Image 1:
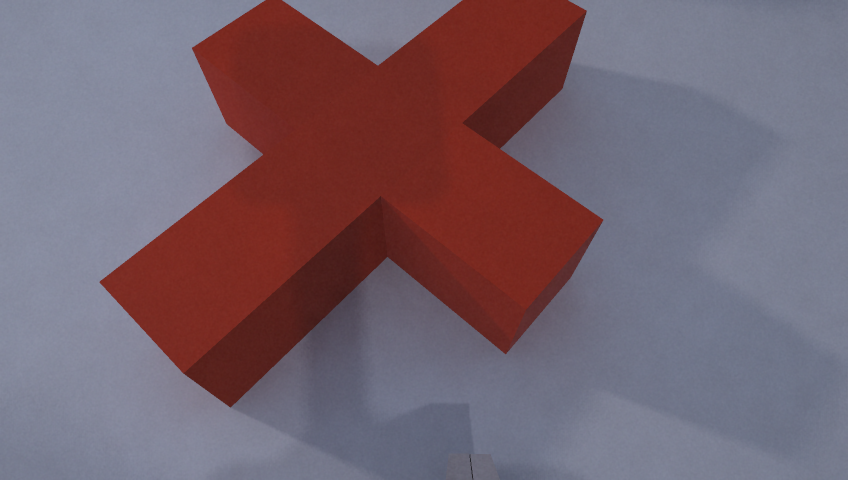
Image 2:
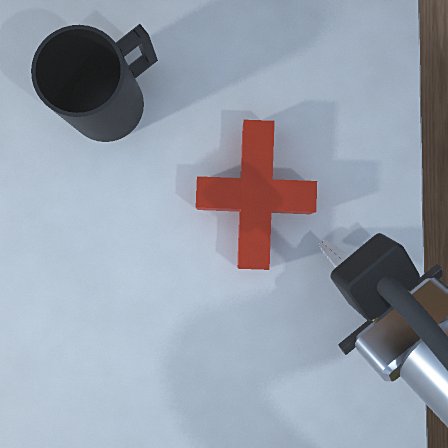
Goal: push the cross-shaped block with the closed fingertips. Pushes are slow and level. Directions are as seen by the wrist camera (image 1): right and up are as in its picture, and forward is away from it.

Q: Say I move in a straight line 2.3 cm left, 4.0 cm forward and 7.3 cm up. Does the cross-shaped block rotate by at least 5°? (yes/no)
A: no
